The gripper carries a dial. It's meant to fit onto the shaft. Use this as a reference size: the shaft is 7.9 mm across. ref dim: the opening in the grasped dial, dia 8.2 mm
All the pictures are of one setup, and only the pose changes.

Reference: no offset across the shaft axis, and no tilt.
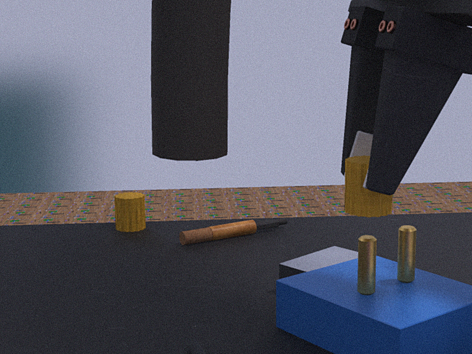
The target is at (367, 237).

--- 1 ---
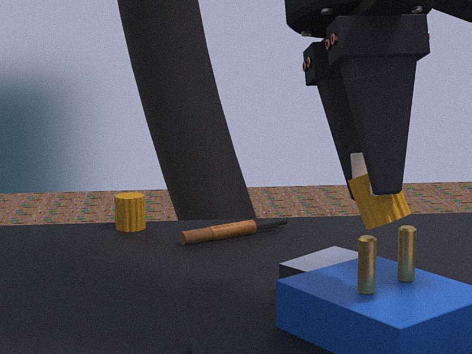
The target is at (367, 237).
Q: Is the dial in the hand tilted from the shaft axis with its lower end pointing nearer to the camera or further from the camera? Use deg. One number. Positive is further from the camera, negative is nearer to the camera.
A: -10
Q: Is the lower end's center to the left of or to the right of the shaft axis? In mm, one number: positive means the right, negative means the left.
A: 8.8
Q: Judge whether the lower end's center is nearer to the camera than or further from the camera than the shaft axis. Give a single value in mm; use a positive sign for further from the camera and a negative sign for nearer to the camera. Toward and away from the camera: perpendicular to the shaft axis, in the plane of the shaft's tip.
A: 2.2
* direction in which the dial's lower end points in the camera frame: [0.36, 0.93, -0.04]

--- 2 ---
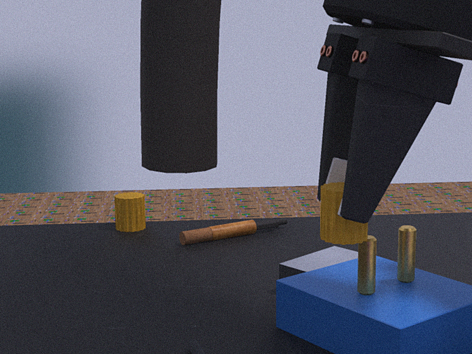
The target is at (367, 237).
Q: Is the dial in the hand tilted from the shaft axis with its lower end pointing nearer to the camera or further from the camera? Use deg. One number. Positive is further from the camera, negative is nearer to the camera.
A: 0
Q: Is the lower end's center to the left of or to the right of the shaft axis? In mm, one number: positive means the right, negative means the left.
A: -10.3
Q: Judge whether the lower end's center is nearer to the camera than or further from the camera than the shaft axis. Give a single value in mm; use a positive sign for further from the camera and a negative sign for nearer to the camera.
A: -3.4
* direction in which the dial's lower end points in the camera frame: [0.01, 0.98, 0.21]

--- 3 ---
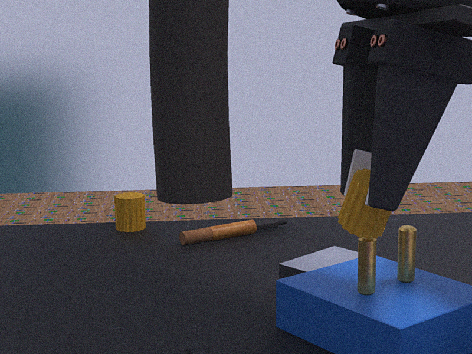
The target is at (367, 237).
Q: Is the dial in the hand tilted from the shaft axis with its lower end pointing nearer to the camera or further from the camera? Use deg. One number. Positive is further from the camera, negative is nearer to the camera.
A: 15
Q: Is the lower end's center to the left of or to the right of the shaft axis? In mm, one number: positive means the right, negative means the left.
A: -3.3
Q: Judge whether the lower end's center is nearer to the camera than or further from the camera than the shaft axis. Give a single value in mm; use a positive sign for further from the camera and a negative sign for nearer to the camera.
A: -0.9
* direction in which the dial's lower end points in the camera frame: [-0.25, 0.84, 0.48]

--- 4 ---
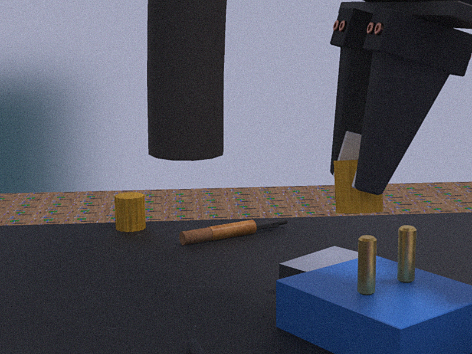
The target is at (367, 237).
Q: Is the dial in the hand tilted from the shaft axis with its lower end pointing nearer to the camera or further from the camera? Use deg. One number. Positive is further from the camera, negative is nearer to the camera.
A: -11
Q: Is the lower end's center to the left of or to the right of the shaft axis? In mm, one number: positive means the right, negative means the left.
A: -3.7
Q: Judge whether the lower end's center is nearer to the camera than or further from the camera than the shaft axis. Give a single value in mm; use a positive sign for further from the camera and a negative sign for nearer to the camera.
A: 0.6
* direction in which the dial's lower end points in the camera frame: [0.04, 1.00, 0.01]

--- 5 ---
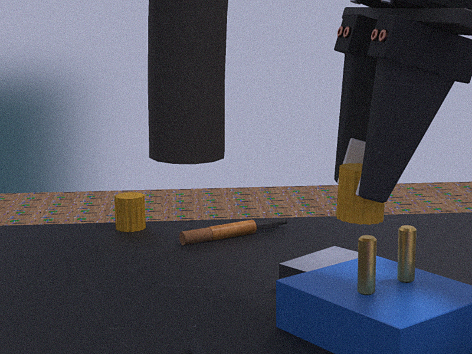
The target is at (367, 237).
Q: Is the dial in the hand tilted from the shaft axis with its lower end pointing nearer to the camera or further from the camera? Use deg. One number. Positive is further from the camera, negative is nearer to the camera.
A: -1
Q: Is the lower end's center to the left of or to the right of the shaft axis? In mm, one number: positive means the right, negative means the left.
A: -3.6
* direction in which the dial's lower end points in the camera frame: [-0.05, 0.98, 0.19]

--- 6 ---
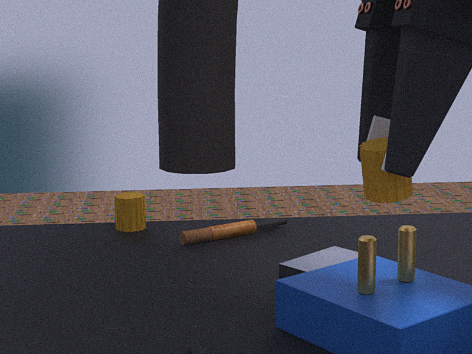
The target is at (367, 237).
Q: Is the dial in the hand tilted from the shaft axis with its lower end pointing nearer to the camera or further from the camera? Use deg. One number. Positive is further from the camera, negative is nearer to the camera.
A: 7
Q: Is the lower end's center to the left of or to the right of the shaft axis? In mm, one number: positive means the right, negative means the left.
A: 8.5
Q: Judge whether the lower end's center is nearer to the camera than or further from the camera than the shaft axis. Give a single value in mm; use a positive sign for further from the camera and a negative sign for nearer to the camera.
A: -2.6
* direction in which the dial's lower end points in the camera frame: [0.14, 0.94, 0.30]
